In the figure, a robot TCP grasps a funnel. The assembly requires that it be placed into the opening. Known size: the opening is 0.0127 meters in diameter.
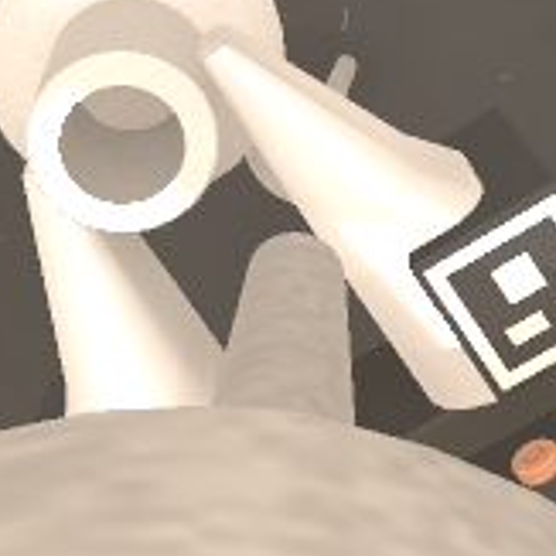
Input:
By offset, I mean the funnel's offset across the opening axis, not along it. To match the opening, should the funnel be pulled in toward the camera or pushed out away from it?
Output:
Pulled in

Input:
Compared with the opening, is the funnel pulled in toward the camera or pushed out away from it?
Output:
Pushed out

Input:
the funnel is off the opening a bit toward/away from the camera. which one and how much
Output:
away, 8.5 mm

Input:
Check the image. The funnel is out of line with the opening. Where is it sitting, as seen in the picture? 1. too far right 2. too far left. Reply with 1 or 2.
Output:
1

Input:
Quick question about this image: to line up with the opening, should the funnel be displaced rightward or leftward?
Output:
It should be displaced leftward.

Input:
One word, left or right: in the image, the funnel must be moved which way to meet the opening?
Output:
left

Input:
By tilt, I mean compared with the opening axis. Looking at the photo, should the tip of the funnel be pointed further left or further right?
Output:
It should be pointed further left.
